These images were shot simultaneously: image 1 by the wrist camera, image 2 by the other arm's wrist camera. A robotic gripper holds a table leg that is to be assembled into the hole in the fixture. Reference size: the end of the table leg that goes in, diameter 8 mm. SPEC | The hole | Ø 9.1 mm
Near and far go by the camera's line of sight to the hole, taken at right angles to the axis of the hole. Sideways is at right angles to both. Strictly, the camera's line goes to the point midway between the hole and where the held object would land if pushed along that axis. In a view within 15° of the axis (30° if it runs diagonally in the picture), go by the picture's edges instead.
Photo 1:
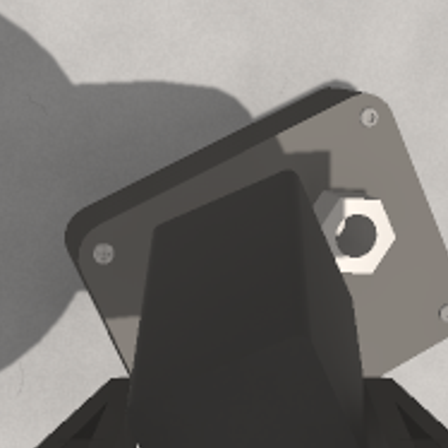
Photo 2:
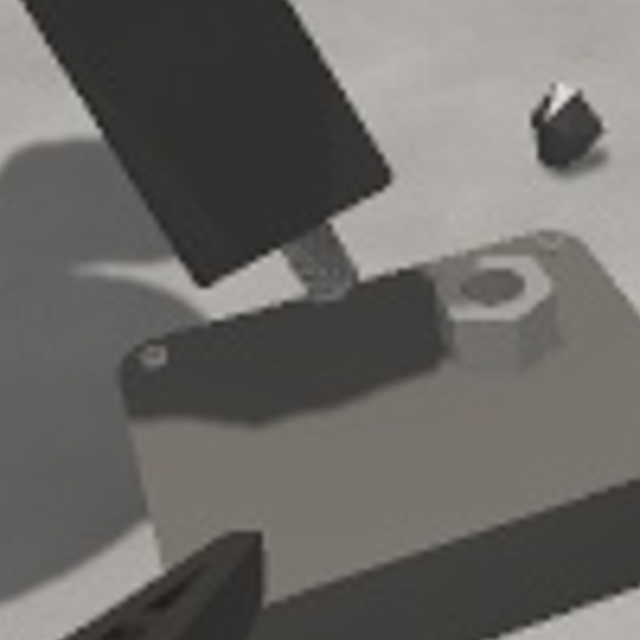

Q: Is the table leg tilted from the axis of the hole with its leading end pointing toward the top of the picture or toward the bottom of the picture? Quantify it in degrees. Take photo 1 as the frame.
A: up, 11°
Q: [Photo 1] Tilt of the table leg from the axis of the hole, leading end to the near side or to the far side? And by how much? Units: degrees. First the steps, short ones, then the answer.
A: Leading end at (252, 244)
50 mm back along its center line: (253, 327)
If it were straight, that would be at (348, 309)
The difference has a component of 67.9 px to the near side
At about 5.91 px/mm, that's 67.9 / 5.91 = 11.5 mm
Its tail end leans asin(11.5 / 50) = 13° that way, so its leading end points to the far side
Final answer: far side, 13°
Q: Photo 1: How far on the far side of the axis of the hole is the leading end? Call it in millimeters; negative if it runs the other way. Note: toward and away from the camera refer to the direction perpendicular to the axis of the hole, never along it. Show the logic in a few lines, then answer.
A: Photo 1: leading end at (252, 244), hole at (356, 236)
Photo 2: leading end at (334, 285), hole at (493, 286)
Let g be the gap along the axis, d the offset away from photo 1's camera, and s the offset downward in photo 1
s ≈ 11.9 mm
In photo 1 it looks -17.5 mm out along the axis: 0.43 g + 0.9 d - 0.05 s = -17.5
In photo 2 it looks 2.8 mm out along the axis: 0.81 g - 0.37 d - 0.45 s = 2.8
Solving: g = 1.2 mm, d = -19.4 mm
Final answer: -19.4
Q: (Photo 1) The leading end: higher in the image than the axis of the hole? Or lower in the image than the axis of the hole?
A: lower
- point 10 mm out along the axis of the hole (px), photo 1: (376, 245)
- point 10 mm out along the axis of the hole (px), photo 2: (487, 228)
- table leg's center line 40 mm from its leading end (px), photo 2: (192, 51)
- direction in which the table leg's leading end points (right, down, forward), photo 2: [0.35, 0.75, 0.56]
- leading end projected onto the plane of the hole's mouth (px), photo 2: (336, 292)
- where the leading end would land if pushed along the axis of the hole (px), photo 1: (251, 243)
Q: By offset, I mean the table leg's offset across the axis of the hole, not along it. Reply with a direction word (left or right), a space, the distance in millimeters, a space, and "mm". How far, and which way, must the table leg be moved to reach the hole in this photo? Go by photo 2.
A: right 22.1 mm
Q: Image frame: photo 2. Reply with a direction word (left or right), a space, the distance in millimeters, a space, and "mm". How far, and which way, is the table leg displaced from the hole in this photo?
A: left 22.1 mm
